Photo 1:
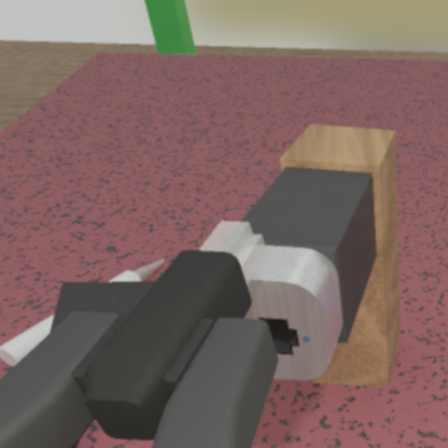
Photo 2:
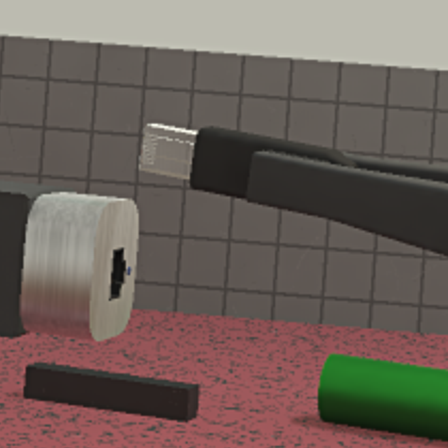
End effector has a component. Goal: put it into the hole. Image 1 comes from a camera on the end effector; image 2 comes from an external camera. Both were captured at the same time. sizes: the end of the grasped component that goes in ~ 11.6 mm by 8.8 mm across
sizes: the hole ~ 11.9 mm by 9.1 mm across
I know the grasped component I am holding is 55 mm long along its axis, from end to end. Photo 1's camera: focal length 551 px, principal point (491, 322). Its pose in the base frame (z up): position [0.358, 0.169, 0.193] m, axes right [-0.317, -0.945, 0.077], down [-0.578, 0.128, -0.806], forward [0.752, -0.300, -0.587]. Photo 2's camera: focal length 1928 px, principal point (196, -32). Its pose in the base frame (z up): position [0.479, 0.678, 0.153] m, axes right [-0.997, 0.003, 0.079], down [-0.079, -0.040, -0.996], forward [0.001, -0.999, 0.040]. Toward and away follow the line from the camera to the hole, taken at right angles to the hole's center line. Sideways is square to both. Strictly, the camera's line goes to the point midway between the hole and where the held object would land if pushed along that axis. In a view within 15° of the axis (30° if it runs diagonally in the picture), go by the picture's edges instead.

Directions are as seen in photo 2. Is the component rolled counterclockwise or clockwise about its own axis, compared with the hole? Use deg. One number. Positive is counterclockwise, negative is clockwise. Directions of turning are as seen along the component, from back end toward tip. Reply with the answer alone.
2.3
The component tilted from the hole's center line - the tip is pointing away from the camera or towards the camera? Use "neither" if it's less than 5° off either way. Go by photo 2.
neither
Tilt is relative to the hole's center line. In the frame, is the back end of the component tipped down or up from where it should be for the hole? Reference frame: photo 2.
down
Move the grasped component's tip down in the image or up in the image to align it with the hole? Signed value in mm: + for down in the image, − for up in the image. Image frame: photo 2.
33
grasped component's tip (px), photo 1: (242, 242)
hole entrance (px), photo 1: (276, 336)
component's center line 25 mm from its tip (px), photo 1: (198, 307)
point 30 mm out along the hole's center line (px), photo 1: (237, 412)
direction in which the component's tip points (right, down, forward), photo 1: [0.02, -0.66, 0.76]
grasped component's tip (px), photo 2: (146, 146)
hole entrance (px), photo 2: (116, 273)
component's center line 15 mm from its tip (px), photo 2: (200, 157)
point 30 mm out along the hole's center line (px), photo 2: (227, 287)
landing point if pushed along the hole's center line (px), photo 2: (125, 144)
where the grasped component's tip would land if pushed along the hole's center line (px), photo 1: (250, 231)
